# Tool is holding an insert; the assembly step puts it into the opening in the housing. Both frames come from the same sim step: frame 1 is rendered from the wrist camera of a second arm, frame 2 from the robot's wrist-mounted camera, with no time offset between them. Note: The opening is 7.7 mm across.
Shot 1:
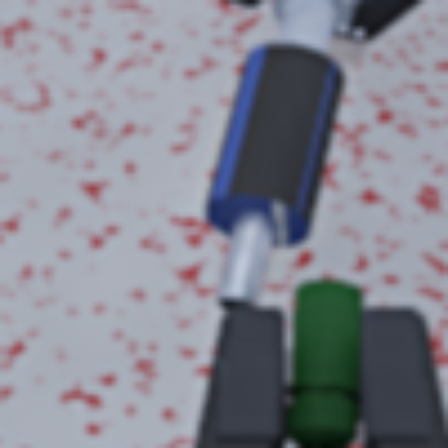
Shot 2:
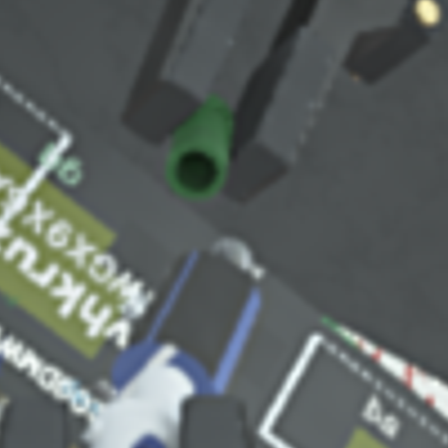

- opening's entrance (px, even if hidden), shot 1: (329, 292)
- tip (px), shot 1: (236, 306)
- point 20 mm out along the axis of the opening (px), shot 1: (335, 172)
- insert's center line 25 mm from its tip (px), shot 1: (269, 172)
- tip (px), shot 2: (231, 254)
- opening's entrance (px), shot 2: (195, 172)
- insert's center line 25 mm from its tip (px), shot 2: (197, 322)
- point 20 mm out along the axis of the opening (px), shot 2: (185, 225)
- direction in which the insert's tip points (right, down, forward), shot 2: [0.27, -0.62, 0.74]
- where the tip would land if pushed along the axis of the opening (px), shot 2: (231, 252)
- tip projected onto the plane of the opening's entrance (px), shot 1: (235, 309)
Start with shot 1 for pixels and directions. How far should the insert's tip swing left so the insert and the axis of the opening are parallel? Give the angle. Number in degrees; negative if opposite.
-8
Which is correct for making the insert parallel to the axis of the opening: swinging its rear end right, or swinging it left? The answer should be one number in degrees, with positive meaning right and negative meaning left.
-8
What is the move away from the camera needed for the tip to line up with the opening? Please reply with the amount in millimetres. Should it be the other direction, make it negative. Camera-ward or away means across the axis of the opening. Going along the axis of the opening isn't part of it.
-9.2
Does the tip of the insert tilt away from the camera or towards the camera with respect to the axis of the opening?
towards
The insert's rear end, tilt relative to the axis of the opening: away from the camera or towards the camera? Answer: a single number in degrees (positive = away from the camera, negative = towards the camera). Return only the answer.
+5
